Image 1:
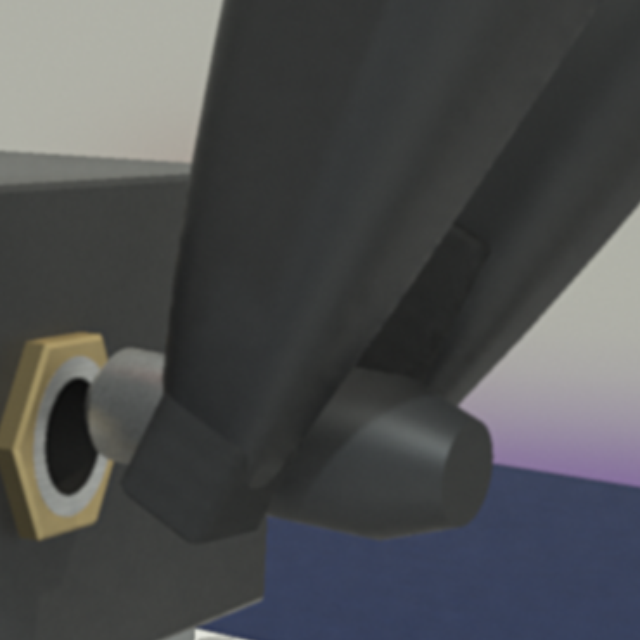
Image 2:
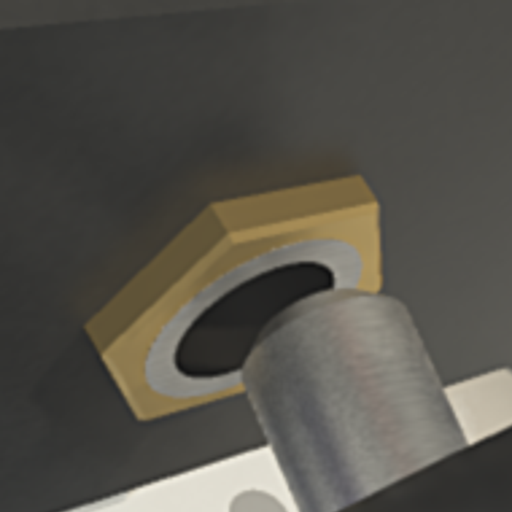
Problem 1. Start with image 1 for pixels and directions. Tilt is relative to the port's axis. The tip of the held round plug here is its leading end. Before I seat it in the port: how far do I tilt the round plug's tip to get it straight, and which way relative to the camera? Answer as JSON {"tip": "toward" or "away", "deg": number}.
{"tip": "toward", "deg": 6}
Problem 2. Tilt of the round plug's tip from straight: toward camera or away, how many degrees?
Away, 6°
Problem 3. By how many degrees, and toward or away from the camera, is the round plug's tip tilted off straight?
6 degrees, away from the camera.
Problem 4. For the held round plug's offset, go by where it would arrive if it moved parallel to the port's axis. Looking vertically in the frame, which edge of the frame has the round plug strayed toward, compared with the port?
The top edge
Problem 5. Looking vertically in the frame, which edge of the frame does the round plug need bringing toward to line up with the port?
The bottom edge
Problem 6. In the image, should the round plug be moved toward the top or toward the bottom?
Bottom
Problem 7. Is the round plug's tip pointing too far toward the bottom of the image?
No
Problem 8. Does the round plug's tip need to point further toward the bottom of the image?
Yes
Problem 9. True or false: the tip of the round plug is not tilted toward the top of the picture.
False
